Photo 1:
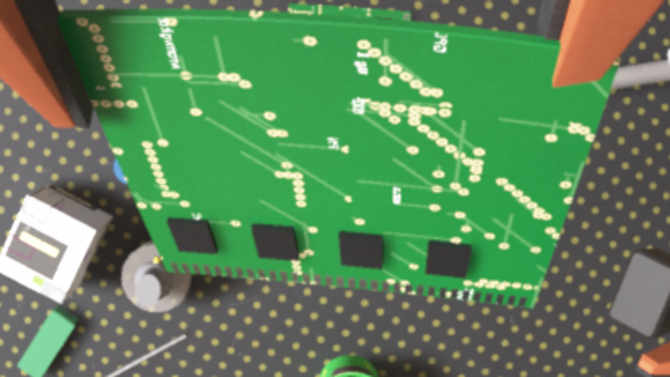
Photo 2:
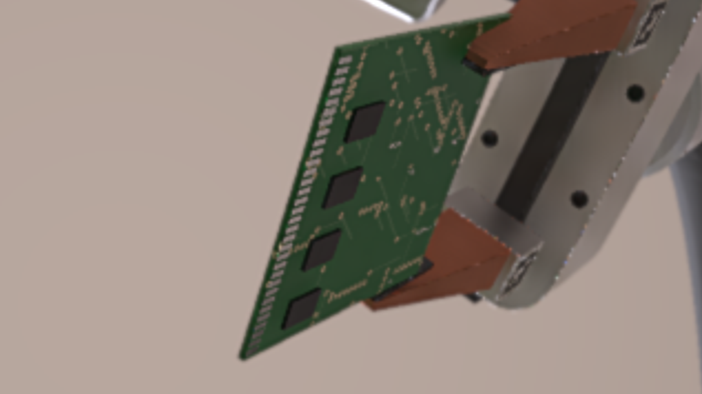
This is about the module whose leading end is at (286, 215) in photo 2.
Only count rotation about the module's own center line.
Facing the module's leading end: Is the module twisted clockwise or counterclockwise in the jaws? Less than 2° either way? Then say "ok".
Counterclockwise

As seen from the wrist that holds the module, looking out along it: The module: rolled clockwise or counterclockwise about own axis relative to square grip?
Clockwise
